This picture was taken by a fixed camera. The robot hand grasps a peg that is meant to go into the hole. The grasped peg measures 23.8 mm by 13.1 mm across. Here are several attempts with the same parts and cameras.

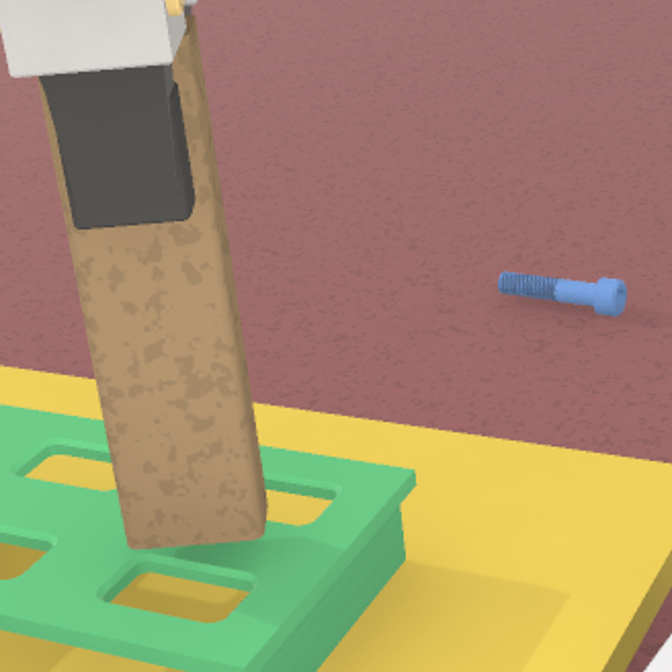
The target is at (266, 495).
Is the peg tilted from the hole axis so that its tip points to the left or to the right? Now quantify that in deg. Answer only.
0 degrees

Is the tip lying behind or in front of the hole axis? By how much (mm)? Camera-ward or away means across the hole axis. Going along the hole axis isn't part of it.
in front, 14.7 mm

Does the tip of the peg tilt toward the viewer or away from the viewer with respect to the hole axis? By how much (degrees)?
0 degrees

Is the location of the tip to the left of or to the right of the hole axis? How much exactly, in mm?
left, 12.8 mm

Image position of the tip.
(198, 524)

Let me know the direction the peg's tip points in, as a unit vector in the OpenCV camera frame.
[0.09, 0.89, 0.44]

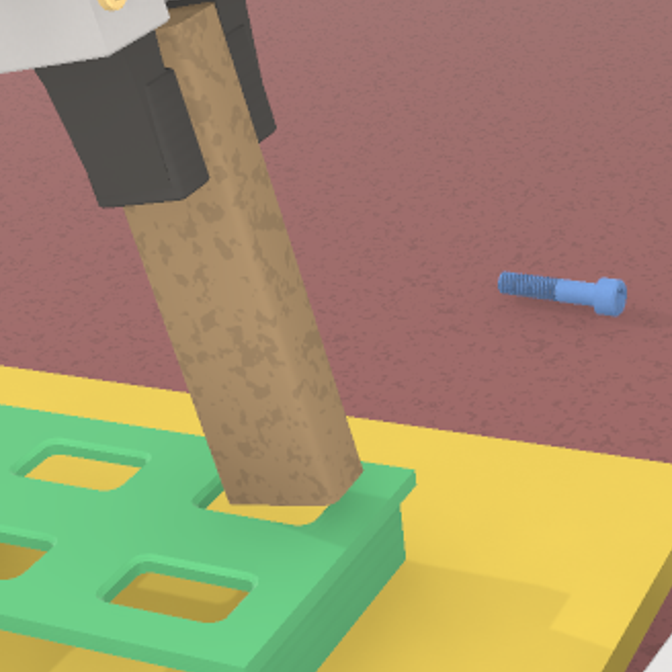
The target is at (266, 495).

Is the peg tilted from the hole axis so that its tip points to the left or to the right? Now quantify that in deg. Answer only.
right, 10 degrees

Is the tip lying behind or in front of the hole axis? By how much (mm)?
in front, 3.2 mm

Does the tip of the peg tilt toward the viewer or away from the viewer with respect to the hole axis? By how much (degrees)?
toward, 4 degrees

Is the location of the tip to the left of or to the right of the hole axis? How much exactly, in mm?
right, 5.5 mm

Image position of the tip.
(295, 486)

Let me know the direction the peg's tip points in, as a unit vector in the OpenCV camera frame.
[0.26, 0.88, 0.39]

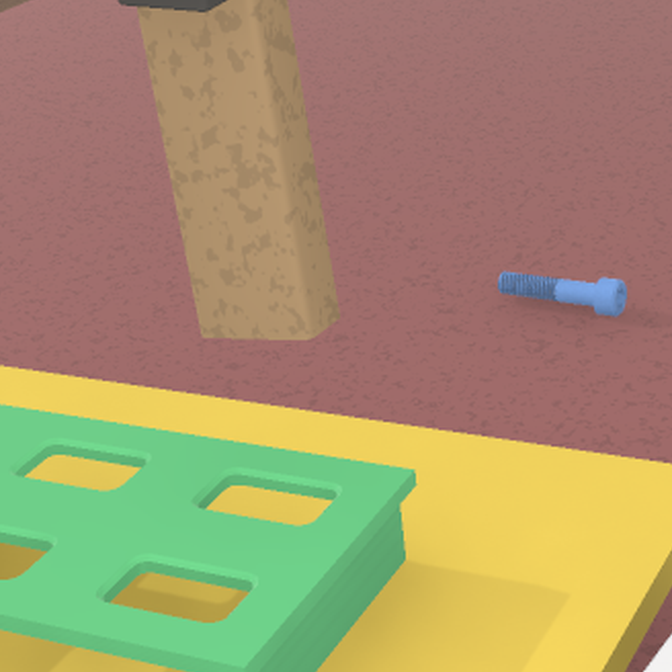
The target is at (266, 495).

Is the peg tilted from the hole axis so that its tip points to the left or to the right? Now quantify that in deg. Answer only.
right, 2 degrees

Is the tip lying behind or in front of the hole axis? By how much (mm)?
behind, 10.3 mm

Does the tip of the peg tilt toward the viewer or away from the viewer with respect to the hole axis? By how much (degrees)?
toward, 6 degrees

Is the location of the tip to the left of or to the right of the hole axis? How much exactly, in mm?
right, 5.1 mm

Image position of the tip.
(270, 326)

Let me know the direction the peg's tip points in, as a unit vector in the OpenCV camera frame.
[0.14, 0.93, 0.35]

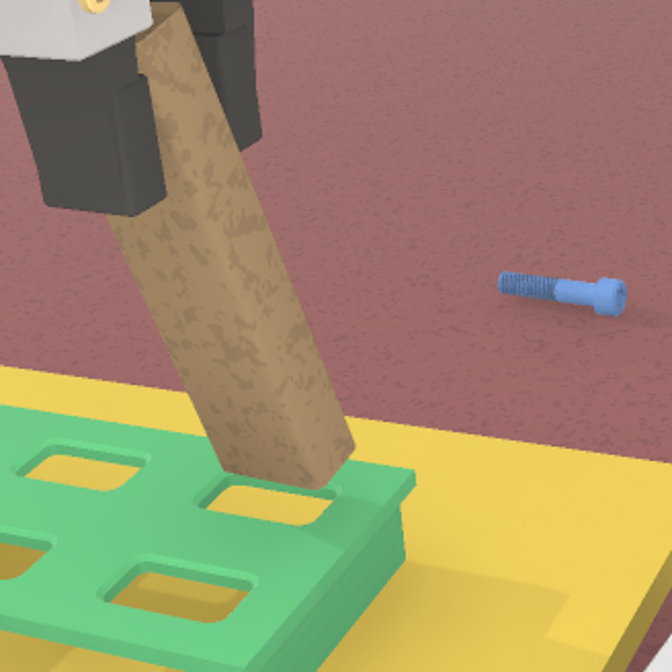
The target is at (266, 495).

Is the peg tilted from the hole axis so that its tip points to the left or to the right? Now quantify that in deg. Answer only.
right, 12 degrees

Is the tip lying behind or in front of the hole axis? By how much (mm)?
in front, 3.9 mm

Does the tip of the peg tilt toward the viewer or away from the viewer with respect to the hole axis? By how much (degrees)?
away, 8 degrees

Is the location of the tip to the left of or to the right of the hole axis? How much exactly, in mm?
right, 4.9 mm

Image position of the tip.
(288, 456)

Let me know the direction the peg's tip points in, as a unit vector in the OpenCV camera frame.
[0.28, 0.77, 0.57]
